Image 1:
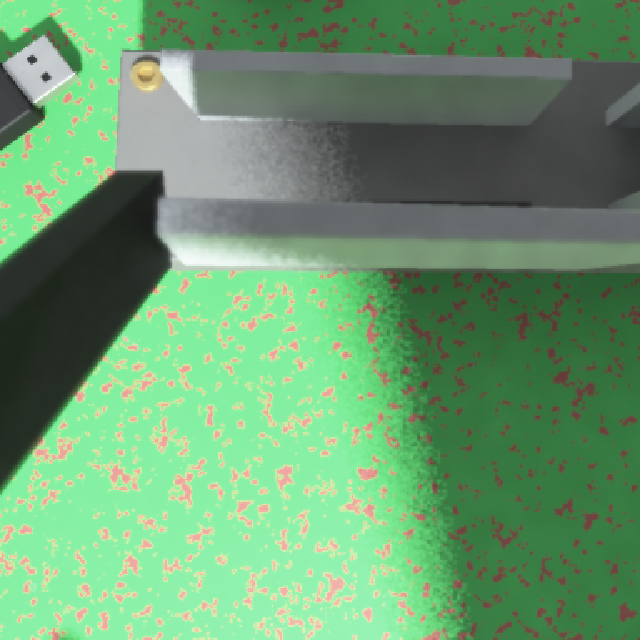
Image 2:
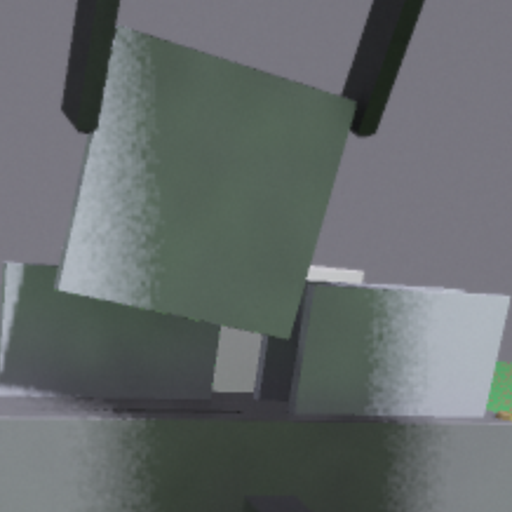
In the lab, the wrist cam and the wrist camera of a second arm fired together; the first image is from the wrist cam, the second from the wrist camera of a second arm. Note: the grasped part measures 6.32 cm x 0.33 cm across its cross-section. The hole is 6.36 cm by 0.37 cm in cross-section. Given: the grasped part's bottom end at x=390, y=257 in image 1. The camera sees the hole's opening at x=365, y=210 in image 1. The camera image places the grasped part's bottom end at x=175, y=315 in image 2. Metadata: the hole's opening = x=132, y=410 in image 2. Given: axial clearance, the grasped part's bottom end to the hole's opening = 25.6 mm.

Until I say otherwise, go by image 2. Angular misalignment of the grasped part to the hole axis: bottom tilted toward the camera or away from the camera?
Toward
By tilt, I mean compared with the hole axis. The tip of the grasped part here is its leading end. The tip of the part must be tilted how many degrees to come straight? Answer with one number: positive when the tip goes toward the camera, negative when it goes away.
-3.4°
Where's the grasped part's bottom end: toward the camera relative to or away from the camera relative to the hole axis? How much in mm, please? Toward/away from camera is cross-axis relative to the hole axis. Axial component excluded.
7.8 mm toward
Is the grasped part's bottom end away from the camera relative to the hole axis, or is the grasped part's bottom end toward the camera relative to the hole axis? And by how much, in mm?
7.8 mm toward
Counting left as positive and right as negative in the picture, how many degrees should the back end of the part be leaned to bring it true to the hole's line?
7.6°
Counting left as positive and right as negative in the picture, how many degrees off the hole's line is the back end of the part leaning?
-7.6°
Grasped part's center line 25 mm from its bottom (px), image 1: x=425, y=246
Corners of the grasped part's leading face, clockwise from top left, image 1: x=185, y=243, x=576, y=250, x=577, y=270, x=185, y=265
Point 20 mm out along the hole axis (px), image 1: x=367, y=196
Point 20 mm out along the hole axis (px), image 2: x=141, y=332
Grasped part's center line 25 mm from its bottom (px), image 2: x=202, y=210
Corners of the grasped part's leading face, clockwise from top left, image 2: x=53, y=289, x=281, y=338, x=288, y=340, x=58, y=290
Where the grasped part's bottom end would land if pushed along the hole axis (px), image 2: x=162, y=419
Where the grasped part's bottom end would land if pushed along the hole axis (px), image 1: x=385, y=265
